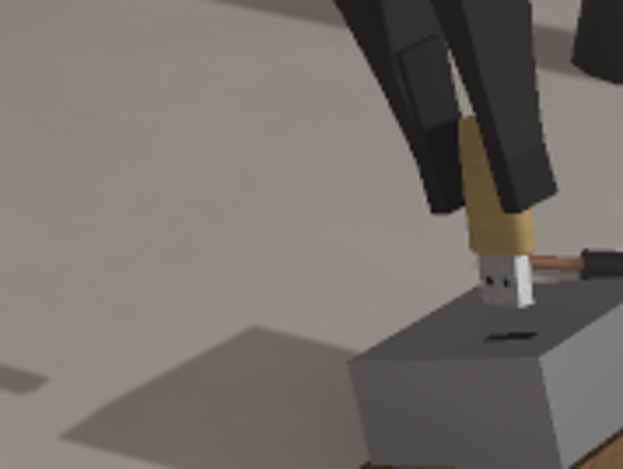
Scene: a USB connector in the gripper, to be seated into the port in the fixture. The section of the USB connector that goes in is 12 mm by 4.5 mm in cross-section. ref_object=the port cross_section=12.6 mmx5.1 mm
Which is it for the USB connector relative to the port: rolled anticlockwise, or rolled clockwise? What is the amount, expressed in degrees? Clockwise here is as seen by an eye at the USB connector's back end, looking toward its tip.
Hard to tell from this view: somewhere between 20° clockwise and 10° anticlockwise. I'd look again from closer, or from another side.

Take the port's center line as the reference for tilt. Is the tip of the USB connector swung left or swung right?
It's swung left.

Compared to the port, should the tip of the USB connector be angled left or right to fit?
Right.

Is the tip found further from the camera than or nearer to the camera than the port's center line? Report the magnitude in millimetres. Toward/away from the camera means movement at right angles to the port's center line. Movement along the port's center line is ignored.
Hard to tell from this view: probably between 6.0 mm nearer and 7.0 mm further. A closer look or another angle would help.

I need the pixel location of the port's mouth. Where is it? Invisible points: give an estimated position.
[510, 336]

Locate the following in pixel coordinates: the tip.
[507, 304]

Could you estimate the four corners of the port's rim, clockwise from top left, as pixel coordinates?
[481, 341], [492, 333], [540, 332], [528, 339]

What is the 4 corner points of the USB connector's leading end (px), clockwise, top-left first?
[482, 304], [496, 300], [534, 304], [519, 308]

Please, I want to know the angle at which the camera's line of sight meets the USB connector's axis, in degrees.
78°

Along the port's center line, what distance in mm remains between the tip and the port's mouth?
8.0 mm

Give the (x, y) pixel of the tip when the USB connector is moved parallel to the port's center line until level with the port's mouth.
[515, 337]

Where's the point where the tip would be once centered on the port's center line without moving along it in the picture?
[503, 303]
